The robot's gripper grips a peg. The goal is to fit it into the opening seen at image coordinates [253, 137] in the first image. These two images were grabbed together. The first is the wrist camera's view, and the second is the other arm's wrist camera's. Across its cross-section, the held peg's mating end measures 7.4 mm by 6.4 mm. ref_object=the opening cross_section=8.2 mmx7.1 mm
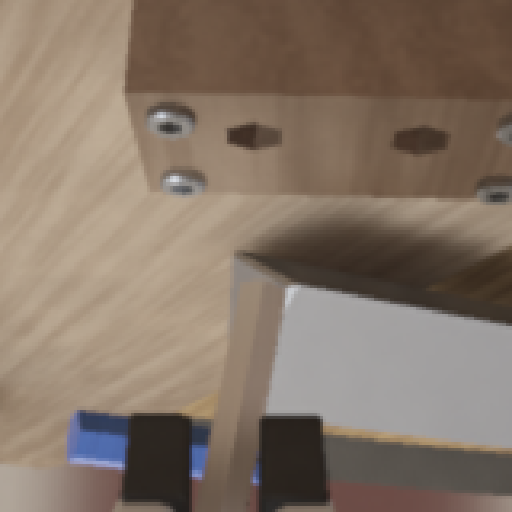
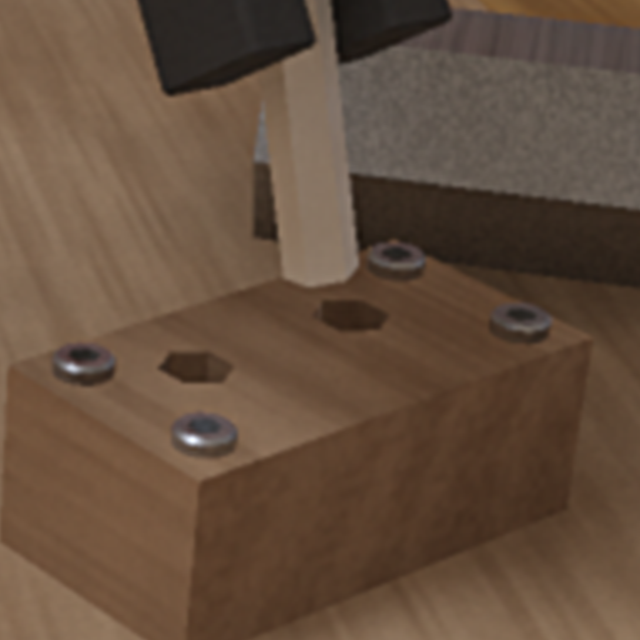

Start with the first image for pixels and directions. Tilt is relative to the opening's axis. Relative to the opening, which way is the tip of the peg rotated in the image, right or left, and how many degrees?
Right, 7.3 degrees
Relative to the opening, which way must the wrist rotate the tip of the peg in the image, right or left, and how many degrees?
Left, 7.3 degrees
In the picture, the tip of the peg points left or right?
right
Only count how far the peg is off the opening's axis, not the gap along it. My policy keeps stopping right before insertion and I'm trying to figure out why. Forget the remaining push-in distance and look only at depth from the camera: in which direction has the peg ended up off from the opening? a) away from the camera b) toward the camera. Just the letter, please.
a
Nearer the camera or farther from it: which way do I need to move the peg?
Nearer the camera.
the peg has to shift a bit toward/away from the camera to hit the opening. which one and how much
toward, 14.6 mm
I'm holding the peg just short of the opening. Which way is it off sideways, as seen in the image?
Right.
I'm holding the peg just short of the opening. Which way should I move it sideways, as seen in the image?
Left.
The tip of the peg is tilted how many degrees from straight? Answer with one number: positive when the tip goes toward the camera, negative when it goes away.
-8.5°
